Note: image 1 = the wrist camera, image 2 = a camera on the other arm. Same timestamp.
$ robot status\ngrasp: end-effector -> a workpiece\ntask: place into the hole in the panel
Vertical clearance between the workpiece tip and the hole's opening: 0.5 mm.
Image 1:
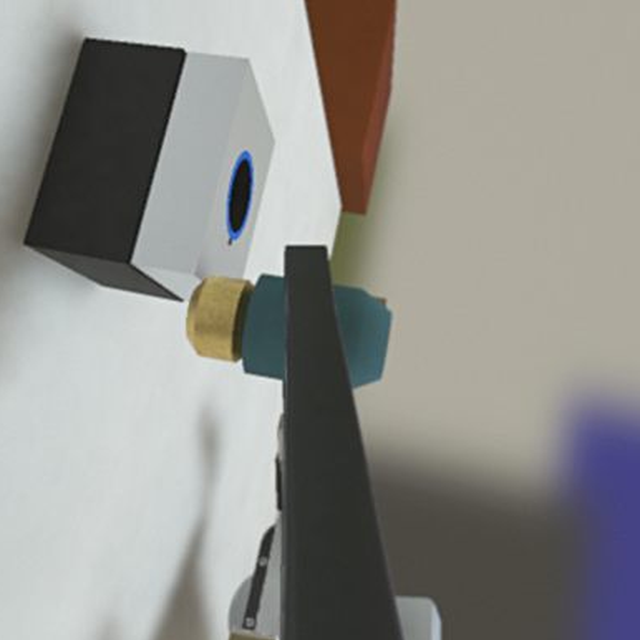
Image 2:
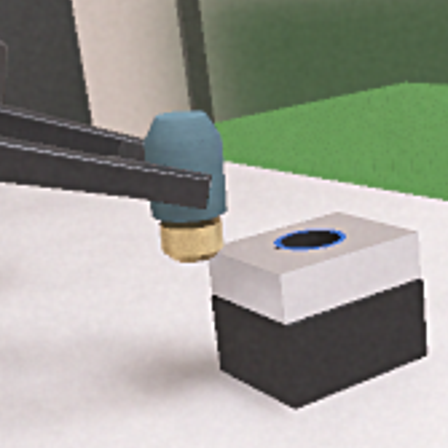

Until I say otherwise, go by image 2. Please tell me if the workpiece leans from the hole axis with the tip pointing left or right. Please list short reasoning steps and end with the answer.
Tip at x=193, y=256
30 mm back along its center line: x=184, y=159
If it were straight, that would be at x=180, y=159
The difference has a component of 4.7 px right
At about 3.41 px/mm, that's 4.7 / 3.41 = 1.4 mm
Its back end leans asin(1.4 / 30) = 3° that way, so its tip points left
=> Left
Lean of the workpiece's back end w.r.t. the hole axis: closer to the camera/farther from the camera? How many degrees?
0°
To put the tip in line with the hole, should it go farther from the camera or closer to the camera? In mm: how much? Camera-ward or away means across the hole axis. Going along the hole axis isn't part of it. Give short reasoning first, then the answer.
Image 2: tip at x=193, y=256, hole at x=310, y=239
Image 1: tip at x=195, y=313, hole at x=240, y=196
Let g be the gap along the axis, d the offset away from image 2's camera, and s the offset to the right in image 2
s ≈ -36.5 mm
In image 2 it looks -1.7 mm out along the axis: 0.96 g + 0.28 d + 0.02 s = -1.7
In image 1 it looks 27.4 mm across the axis (down is positive): -0.78 d - 0.63 s = 27.4
Solving: g = 0.6 mm, d = -5.6 mm
=> 5.6 mm farther
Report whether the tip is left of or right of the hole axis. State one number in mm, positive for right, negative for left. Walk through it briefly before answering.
Tip at x=193, y=256, hole at x=310, y=239
Gap along the axis ≈ 0.5 mm
Pushed straight in, it lands at x=193, y=257
Its miss has a component of 117.6 px left
Scale that way ≈ 3.22 px/mm
Offset = 117.6 / 3.22 = 36.5 mm
=> -36.5
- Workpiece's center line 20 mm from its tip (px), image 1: x=281, y=328
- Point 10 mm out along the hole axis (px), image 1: x=277, y=202
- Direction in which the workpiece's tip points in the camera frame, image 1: [-0.97, -0.16, 0.16]
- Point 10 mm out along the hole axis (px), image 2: x=307, y=208
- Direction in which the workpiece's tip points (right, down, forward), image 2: [0.03, 0.93, 0.36]
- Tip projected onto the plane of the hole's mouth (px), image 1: x=193, y=313
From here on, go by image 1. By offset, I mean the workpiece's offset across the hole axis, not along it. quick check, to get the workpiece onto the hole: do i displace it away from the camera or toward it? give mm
away from the camera, 21.9 mm
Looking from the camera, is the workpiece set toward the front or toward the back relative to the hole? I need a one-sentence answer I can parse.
It is set toward the front.
